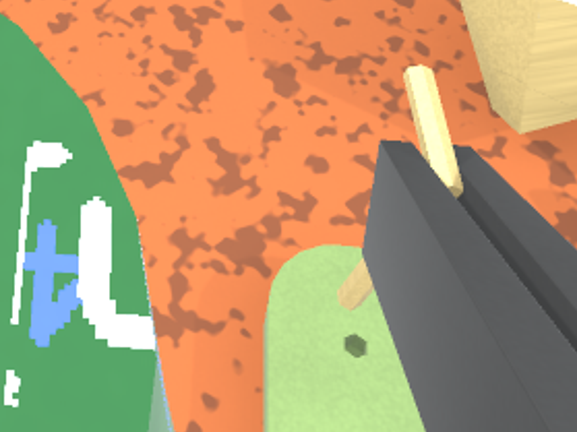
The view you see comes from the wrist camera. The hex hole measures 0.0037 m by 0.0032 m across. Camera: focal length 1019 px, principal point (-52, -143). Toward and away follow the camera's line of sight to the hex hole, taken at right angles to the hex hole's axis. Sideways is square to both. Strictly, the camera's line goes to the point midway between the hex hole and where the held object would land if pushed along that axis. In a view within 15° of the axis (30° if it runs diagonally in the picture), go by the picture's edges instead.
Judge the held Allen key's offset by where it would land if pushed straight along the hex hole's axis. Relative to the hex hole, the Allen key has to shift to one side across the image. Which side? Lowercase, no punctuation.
right
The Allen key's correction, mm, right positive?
2.7 mm
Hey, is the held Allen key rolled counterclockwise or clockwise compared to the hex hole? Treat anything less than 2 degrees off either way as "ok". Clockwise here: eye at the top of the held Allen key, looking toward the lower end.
Counterclockwise
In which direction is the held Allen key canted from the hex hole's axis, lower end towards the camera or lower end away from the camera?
Away
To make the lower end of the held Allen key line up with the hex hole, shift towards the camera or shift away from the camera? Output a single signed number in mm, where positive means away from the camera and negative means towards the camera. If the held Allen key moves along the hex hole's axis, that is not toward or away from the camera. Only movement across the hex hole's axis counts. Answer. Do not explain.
3.6
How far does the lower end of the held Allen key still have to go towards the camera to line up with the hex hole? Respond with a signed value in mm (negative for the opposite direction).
-3.6
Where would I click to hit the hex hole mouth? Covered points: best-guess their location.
(355, 345)
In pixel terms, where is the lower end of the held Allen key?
(348, 299)
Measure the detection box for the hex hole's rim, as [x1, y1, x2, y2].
[344, 333, 367, 357]
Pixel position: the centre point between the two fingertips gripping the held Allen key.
(409, 192)
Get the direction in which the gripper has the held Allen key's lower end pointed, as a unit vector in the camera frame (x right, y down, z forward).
[0.01, 0.67, 0.74]
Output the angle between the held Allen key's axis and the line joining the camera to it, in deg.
27
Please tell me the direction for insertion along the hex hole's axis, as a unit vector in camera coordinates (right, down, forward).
[0.11, 0.76, 0.64]
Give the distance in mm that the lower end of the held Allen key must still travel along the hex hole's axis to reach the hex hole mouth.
18.3 mm
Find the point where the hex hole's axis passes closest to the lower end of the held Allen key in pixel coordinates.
(376, 285)
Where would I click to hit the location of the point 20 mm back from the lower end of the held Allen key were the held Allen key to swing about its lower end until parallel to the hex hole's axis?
(372, 221)
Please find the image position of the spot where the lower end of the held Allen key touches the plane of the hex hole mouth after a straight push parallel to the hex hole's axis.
(329, 358)
